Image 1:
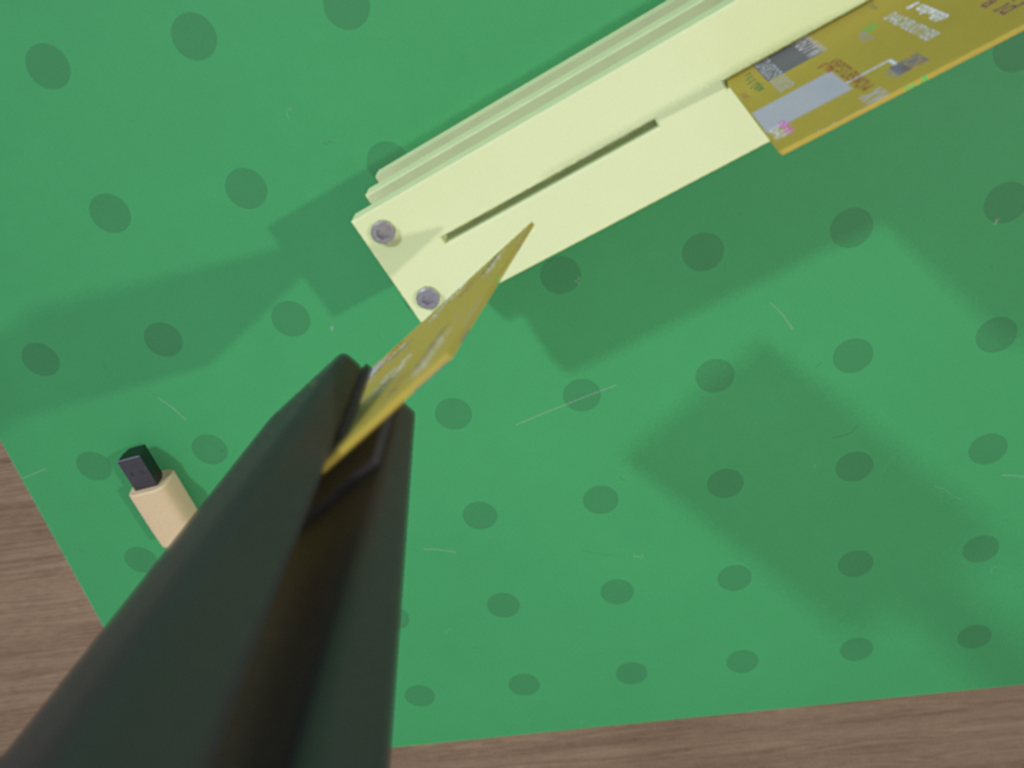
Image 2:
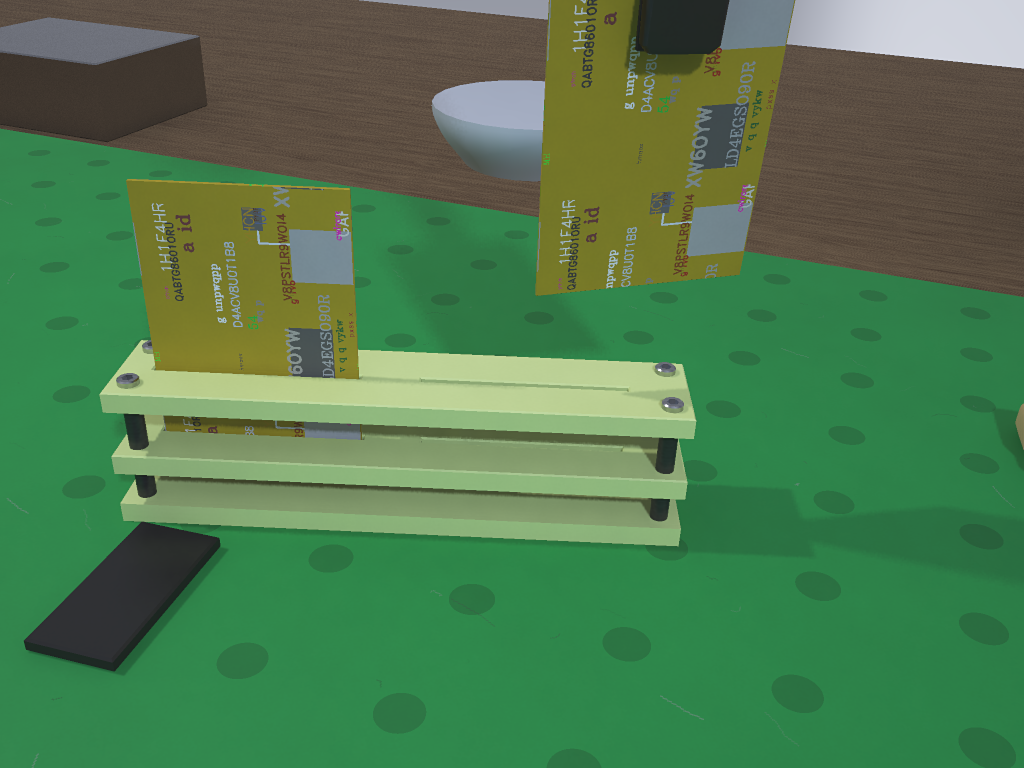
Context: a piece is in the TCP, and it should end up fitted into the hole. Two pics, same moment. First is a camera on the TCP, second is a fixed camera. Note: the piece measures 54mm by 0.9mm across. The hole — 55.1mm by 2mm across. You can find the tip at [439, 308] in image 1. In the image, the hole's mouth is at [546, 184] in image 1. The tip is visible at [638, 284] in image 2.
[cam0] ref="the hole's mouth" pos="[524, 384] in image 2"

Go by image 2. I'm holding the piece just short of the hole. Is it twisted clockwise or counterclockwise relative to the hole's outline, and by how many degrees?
Counterclockwise, 14 degrees.

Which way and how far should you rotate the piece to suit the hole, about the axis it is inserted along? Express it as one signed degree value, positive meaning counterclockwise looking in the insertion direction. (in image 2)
-14°

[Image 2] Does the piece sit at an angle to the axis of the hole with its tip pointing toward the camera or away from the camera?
away

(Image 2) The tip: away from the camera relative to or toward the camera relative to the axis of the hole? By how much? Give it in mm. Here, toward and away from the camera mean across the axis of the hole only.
away, 6.1 mm

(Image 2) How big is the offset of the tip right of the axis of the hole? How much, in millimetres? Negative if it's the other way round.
27.6

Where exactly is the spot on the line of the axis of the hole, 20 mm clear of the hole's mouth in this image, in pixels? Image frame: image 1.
[545, 215]

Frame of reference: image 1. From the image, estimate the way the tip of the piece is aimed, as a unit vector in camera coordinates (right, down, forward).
[0.13, -0.34, 0.93]

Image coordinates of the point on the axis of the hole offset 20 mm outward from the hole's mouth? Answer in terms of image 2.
[527, 315]

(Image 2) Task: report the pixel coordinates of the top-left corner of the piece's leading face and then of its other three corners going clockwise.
[540, 293], [733, 273], [734, 275], [541, 295]

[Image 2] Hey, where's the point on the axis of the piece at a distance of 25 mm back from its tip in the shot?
[649, 198]

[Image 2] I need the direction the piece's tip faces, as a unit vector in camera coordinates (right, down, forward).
[-0.02, 0.76, 0.65]

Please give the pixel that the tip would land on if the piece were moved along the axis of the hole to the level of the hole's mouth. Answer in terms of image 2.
[629, 380]

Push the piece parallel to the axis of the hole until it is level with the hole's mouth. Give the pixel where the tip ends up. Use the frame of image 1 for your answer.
[451, 257]

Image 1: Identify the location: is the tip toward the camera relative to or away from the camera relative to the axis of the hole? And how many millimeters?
away, 20.8 mm

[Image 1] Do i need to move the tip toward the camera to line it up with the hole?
yes

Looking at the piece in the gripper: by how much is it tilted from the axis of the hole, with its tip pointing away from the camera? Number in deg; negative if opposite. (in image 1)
9

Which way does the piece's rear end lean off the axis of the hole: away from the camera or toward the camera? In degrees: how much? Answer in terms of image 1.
toward, 9°
